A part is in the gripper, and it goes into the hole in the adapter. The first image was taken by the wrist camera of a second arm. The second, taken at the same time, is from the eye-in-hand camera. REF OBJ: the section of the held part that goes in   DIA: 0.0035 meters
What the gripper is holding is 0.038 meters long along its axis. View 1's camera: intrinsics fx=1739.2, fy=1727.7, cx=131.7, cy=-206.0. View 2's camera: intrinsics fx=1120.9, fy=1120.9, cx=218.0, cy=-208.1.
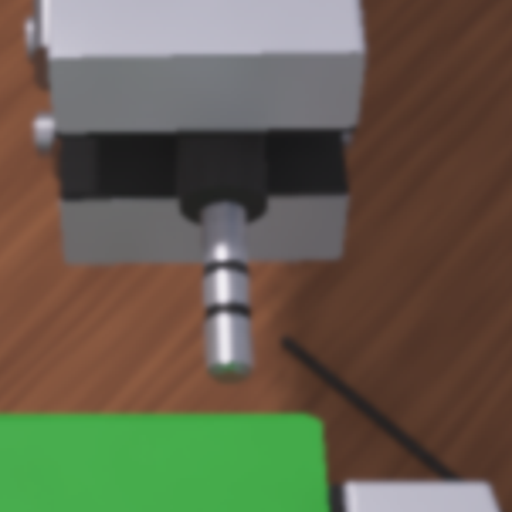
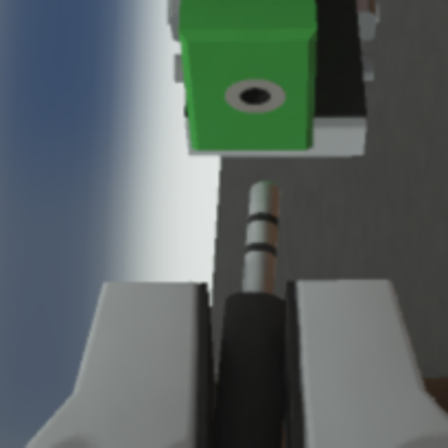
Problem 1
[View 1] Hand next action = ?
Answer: Tilt the part's back end 4.9° farther from the camera, pivoting on its leading end. Move the part 7.9 mm left and 1.3 mm closer to the camera. Then slide it straight in.
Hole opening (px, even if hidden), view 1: x=122, y=463
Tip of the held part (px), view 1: x=230, y=377
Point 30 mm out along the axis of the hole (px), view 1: x=124, y=116
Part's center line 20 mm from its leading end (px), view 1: x=220, y=141
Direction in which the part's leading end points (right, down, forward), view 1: [0.00, 0.75, -0.66]
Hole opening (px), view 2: x=255, y=96
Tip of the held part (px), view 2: x=266, y=186
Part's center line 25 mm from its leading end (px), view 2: x=248, y=414
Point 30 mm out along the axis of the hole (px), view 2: x=257, y=363
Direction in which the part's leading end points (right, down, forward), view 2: [0.10, -0.67, 0.73]
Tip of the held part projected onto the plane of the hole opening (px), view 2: x=265, y=131
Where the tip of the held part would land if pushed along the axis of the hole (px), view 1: x=234, y=470
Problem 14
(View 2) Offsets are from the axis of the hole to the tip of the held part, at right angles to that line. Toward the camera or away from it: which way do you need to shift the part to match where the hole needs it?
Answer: Toward
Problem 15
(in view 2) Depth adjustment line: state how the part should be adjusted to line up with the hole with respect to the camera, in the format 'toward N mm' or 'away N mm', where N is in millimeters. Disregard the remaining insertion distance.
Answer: toward 7.9 mm
